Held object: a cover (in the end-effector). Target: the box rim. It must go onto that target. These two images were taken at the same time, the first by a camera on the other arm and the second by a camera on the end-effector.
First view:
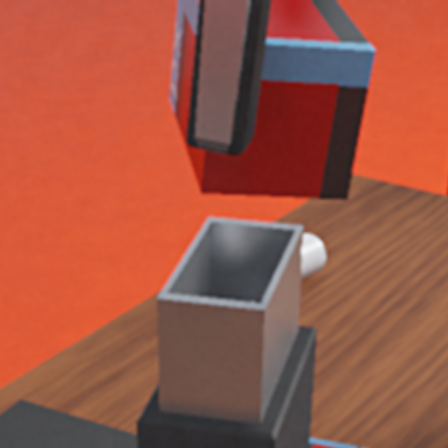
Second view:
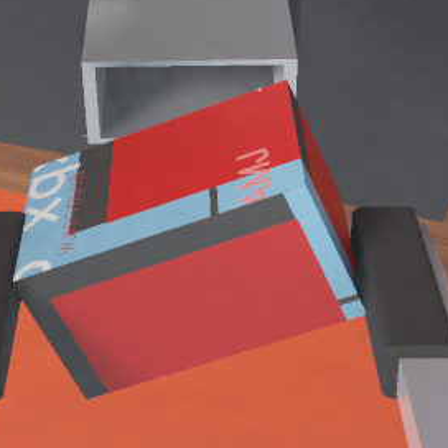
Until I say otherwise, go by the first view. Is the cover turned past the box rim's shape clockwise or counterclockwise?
counterclockwise

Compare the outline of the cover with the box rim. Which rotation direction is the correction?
Clockwise

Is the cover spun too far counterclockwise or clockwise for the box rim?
Counterclockwise

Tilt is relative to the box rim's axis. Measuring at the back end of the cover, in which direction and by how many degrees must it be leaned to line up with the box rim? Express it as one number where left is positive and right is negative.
+6°

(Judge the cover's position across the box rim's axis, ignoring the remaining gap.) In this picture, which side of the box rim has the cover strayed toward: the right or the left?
It has strayed toward the right.

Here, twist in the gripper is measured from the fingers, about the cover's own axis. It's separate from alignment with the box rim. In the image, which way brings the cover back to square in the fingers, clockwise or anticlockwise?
clockwise
